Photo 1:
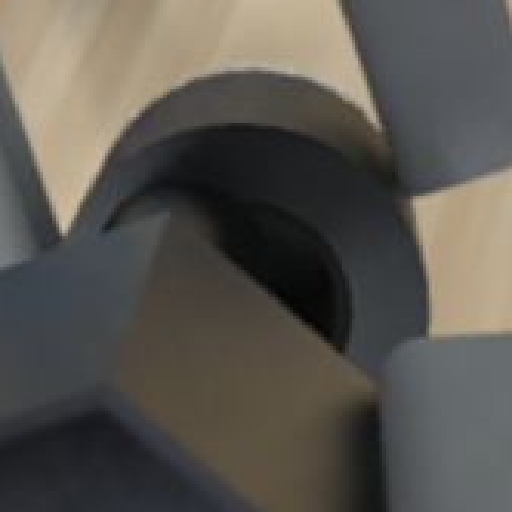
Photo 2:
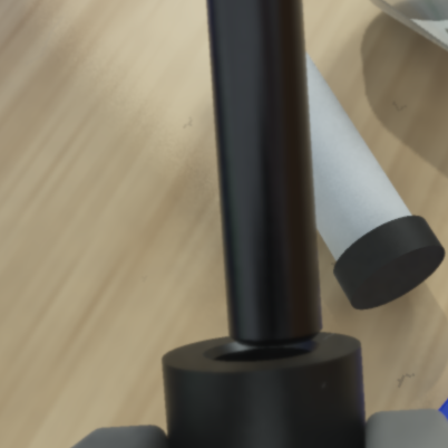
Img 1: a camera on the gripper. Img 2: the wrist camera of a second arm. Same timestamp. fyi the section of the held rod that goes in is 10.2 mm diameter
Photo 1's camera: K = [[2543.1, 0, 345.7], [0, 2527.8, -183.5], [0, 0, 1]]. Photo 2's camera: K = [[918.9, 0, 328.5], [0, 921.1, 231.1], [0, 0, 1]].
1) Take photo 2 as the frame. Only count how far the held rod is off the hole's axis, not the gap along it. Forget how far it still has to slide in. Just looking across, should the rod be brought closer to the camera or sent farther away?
farther away

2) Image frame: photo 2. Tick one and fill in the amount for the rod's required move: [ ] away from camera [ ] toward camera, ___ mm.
Away from camera, 4.2 mm

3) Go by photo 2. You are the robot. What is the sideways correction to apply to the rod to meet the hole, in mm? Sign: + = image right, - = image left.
-1.6 mm

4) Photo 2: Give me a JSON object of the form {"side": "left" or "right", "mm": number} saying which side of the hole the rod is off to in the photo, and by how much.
{"side": "right", "mm": 1.6}

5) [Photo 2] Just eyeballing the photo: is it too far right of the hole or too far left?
It's too far right.
